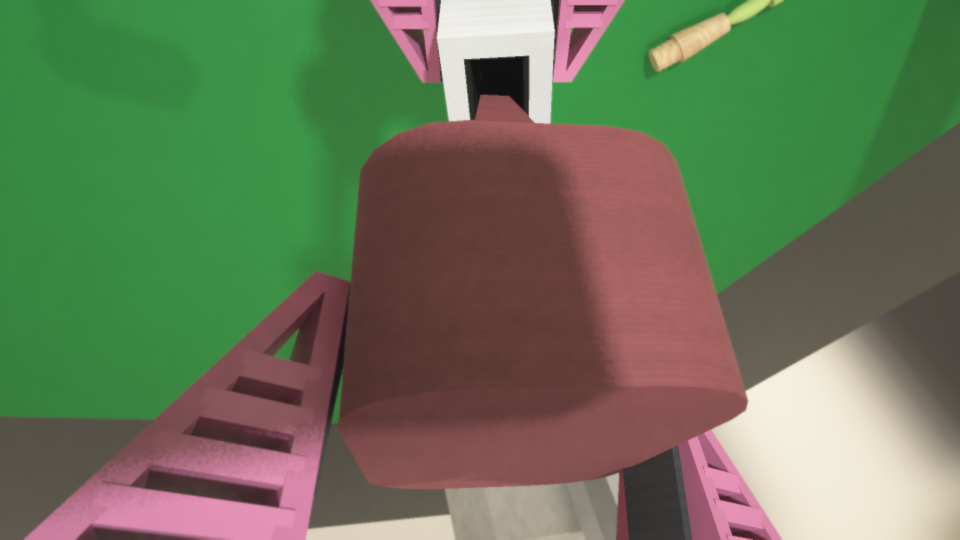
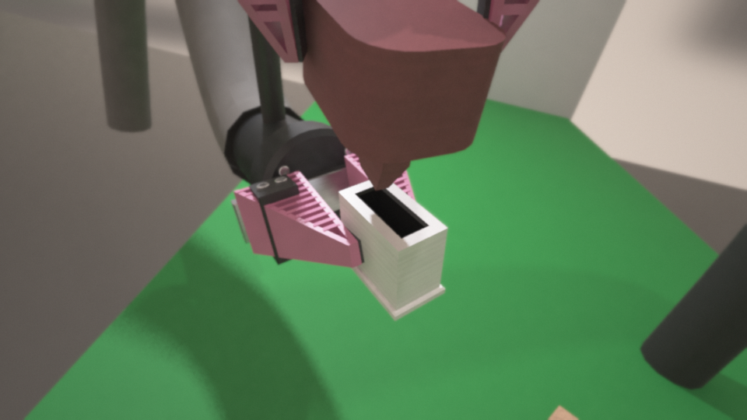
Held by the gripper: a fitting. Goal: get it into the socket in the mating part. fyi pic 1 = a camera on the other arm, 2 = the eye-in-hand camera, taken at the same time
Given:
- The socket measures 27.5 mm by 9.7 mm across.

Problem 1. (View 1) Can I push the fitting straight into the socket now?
No. Tilt the fitting's back end 3 degrees to the left and 7 degrees nearer to the camera, pivoting on its tip. Twist it 10 degrees anticlockwise, as seen from its back end. Move the fitting 2 mm to the right and 8 mm further from the camera. Then push it straight in.
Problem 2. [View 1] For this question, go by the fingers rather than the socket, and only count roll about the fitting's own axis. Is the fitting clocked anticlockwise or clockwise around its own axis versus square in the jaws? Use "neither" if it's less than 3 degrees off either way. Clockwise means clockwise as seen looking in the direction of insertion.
anticlockwise
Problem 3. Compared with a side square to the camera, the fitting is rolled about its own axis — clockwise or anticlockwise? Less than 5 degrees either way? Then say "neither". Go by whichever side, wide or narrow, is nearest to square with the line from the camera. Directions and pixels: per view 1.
clockwise
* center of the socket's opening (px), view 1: (499, 124)
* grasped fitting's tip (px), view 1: (490, 125)
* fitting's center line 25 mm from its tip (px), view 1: (499, 245)
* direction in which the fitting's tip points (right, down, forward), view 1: [-0.05, -0.87, 0.49]
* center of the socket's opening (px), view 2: (390, 208)
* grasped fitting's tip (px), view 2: (374, 176)
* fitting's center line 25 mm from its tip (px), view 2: (382, 112)
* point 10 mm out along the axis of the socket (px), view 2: (390, 185)
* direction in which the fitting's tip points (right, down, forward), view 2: [-0.09, 0.73, 0.68]
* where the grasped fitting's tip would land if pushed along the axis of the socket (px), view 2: (374, 199)
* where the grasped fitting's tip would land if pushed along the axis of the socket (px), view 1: (490, 92)
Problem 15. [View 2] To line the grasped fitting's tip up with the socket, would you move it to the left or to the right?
right
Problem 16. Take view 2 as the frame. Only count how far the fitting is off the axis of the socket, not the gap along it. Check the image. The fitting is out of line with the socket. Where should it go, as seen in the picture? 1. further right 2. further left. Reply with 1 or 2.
1
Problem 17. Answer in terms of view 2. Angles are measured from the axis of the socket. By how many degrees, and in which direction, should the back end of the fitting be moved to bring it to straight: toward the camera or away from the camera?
4°, away from the camera
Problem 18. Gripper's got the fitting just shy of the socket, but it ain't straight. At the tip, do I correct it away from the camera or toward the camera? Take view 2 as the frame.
Toward
